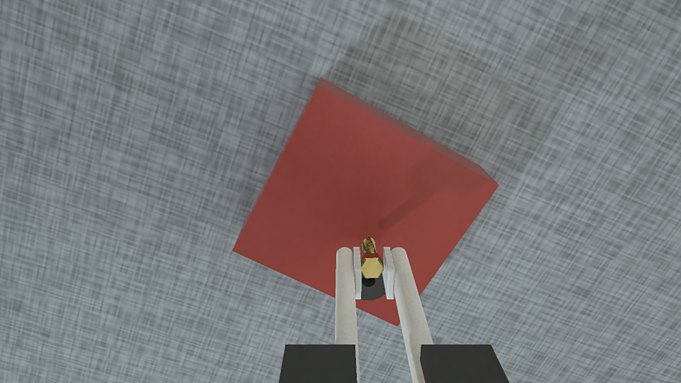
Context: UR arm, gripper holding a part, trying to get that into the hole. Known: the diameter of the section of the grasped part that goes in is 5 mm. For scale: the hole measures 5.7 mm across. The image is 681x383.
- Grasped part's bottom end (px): (368, 242)
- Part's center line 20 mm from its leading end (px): (371, 267)
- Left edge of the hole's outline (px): (361, 281)
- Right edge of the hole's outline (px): (375, 280)
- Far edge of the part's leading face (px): (369, 248)
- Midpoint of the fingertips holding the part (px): (371, 260)
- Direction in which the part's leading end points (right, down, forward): [0.00, -0.33, 0.94]
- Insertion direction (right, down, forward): [-0.01, -0.36, 0.93]
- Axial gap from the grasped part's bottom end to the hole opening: 3.5 mm
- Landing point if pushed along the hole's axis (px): (367, 238)

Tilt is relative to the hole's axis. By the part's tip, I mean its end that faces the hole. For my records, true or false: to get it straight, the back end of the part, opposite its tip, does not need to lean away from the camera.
False

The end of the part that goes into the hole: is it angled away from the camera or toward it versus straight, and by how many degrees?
Away from the camera, 2.0°

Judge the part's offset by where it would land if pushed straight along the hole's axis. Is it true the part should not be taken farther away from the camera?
No

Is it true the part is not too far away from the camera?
Yes
